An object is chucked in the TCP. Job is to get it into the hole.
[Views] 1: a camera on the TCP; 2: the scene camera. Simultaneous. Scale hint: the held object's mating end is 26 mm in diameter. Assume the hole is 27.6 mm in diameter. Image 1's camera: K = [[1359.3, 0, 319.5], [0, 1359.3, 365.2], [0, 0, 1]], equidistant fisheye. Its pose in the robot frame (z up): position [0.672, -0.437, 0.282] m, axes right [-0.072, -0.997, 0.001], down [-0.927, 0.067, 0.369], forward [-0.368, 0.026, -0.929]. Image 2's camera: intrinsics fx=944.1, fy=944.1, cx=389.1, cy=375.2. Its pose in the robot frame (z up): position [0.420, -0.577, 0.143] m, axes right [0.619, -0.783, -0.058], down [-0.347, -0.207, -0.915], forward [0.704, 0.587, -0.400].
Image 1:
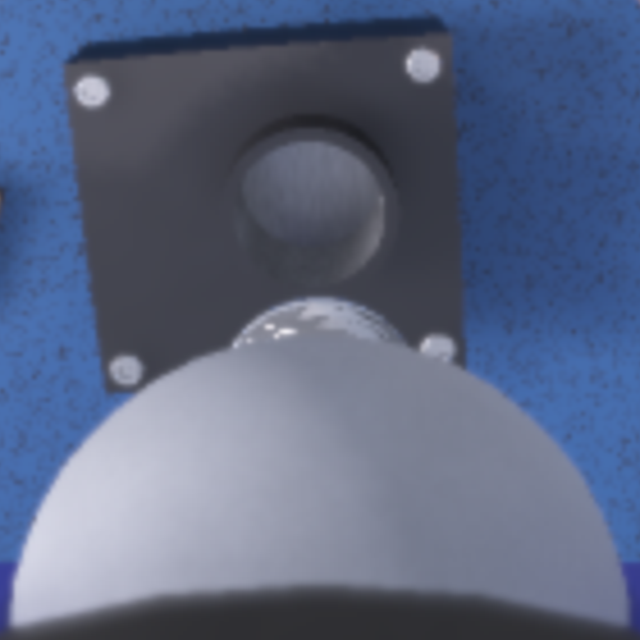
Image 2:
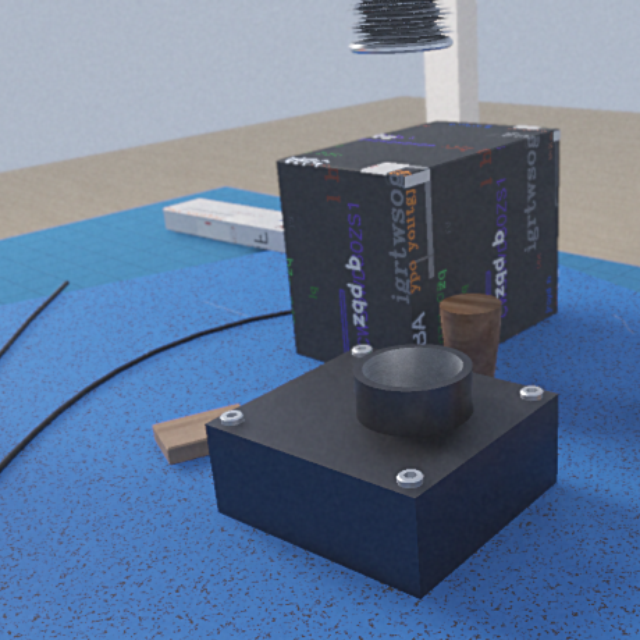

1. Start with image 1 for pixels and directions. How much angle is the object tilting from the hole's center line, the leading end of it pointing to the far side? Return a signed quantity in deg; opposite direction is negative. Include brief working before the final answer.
If it were straight, the object would be seen about 23° from end-on
It's seen about 22° from end-on
Its tail end leans 23 - 22 = 1° to the near side, so its leading end points to the far side
Answer: 1
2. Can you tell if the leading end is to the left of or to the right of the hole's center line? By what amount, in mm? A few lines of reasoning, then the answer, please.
Leading end at [319, 390], hole at [309, 215]
Gap along the axis ≈ 82.4 mm
Pushed straight in, it lands at [319, 215]
Its miss has a component of 10.2 px right
Scale that way ≈ 5.48 px/mm
Offset = 10.2 / 5.48 = 1.9 mm
Answer: Right, 1.9 mm
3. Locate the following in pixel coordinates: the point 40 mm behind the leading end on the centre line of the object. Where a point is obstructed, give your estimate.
[319, 544]
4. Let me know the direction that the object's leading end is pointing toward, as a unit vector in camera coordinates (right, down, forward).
[0.00, -0.36, 0.93]
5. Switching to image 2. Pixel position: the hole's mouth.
[412, 366]
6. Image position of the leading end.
[401, 49]
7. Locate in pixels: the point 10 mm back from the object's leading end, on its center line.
[399, 4]
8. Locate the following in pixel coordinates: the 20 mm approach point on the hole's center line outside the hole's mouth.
[408, 297]
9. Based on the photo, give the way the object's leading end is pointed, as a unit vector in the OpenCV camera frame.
[0.06, 0.92, 0.40]
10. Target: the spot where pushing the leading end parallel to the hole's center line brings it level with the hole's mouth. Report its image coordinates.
[417, 367]
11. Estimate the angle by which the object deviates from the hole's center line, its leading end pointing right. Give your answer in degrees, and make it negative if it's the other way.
0
